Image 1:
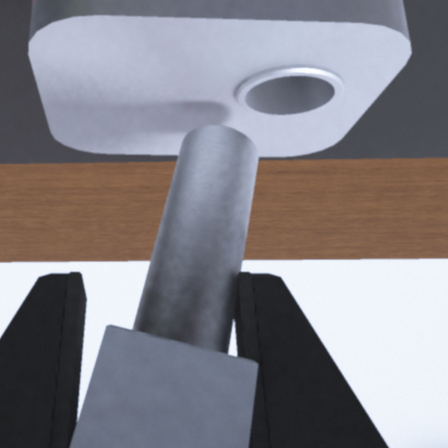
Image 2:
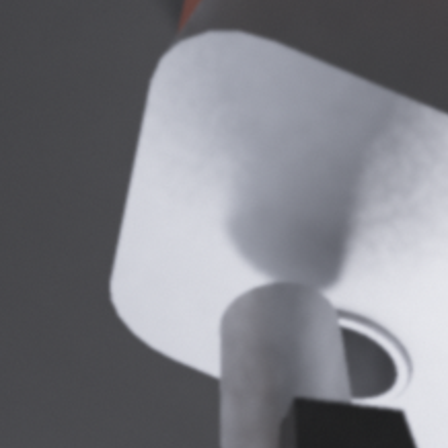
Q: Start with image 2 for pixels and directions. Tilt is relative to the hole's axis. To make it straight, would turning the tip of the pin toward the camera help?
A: Yes
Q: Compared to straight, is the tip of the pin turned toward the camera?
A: No
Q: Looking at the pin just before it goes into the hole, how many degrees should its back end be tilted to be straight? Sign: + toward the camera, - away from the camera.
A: -13°
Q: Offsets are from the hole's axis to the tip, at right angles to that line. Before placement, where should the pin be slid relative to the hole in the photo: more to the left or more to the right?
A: It should be slid more to the right.
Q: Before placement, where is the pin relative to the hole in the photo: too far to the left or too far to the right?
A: It's too far to the left.
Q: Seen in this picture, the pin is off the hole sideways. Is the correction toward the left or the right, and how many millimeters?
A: Toward the right, 8.9 mm
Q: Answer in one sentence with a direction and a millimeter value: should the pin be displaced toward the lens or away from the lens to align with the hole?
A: It should be displaced 10.7 mm away from the lens.
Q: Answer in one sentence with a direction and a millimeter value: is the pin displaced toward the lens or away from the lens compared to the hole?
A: It is displaced 10.7 mm toward the lens.
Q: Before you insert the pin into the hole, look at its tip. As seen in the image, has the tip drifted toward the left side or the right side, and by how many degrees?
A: The left side, 19 degrees
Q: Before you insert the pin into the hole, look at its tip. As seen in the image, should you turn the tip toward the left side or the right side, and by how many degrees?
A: The right side, 19 degrees
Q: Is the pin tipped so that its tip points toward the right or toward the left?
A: Its tip points toward the left.
